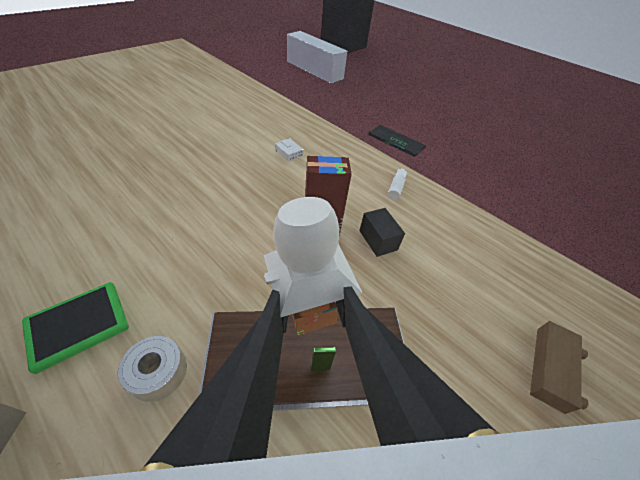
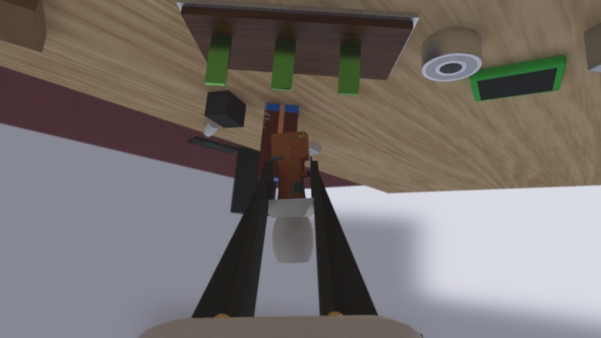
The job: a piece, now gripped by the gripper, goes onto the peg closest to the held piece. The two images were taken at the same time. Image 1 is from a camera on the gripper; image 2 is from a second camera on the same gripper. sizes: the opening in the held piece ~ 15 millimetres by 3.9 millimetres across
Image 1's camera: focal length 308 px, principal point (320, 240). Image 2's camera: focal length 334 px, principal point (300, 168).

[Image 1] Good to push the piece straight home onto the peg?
No. Tilt the piece's back end 7 degrees right, pivoting on its leading end. Turn it 13 degrees clockwise, as seen from its back end. Shift the piece 9.3 mm right and 3.3 mm closer to the camera. Then slide it straight on.
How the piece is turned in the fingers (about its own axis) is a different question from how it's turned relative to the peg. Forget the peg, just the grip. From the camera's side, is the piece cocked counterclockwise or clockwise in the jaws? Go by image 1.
counterclockwise
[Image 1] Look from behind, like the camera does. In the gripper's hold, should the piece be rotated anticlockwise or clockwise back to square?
It should be rotated clockwise by 13 degrees.
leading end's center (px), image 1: (314, 320)
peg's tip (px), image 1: (325, 349)
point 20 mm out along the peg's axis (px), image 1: (328, 335)
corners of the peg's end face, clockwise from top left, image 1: (315, 348), (334, 347), (334, 349), (315, 350)
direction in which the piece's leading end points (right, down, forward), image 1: [0.03, 0.69, 0.72]
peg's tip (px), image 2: (281, 89)
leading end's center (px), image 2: (290, 134)
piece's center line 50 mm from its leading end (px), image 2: (292, 210)
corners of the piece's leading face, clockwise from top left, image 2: (270, 134), (304, 130), (308, 135), (276, 138)
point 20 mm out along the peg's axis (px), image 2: (278, 117)
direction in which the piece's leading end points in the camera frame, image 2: [-0.03, -0.99, 0.15]
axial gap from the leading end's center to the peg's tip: 29.1 mm
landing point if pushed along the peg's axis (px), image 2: (293, 93)
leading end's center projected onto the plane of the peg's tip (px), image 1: (311, 341)
